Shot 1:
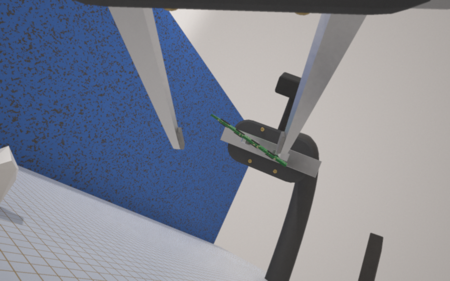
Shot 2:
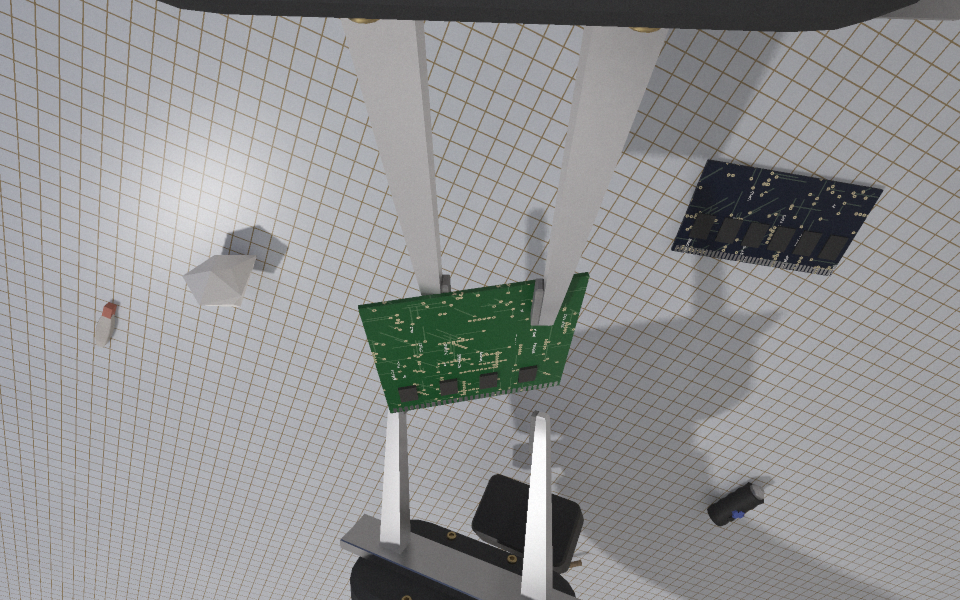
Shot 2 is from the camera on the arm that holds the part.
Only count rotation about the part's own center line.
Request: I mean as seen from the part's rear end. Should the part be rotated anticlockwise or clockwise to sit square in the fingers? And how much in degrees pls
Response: 13° clockwise

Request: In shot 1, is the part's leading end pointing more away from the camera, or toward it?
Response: toward

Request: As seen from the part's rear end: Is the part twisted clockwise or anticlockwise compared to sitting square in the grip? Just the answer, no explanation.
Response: anticlockwise

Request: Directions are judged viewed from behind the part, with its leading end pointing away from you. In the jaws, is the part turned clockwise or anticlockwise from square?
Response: anticlockwise

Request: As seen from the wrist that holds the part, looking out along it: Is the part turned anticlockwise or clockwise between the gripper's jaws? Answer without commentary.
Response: anticlockwise
